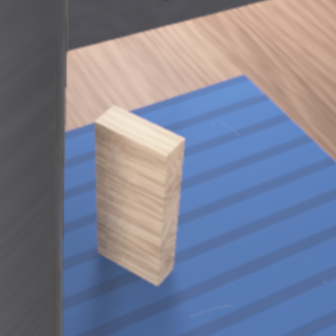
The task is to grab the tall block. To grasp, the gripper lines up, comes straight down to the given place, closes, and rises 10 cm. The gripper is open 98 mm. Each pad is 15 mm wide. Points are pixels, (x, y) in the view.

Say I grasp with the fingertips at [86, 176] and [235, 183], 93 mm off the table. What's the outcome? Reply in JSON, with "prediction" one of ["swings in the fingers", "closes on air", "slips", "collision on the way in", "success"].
{"prediction": "slips"}
